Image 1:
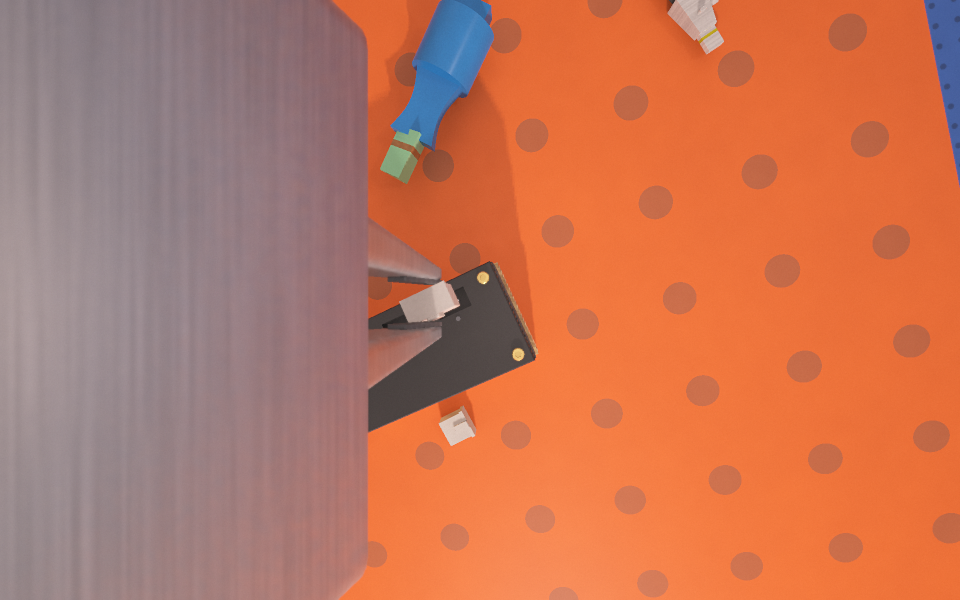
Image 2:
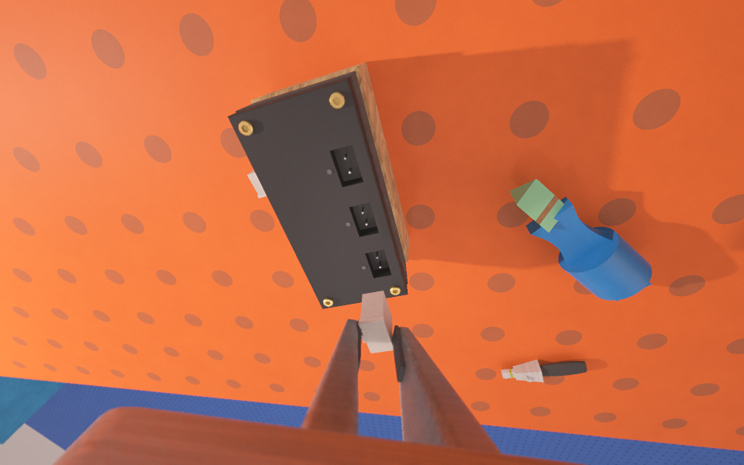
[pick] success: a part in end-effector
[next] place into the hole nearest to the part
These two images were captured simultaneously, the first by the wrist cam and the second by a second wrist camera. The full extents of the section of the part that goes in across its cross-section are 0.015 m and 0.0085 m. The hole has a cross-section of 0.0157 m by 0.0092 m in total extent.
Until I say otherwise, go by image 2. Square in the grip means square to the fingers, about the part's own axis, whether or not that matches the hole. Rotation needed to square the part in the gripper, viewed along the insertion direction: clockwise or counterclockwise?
Clockwise

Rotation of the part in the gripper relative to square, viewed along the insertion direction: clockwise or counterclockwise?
Counterclockwise

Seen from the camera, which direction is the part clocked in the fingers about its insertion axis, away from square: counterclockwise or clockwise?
counterclockwise
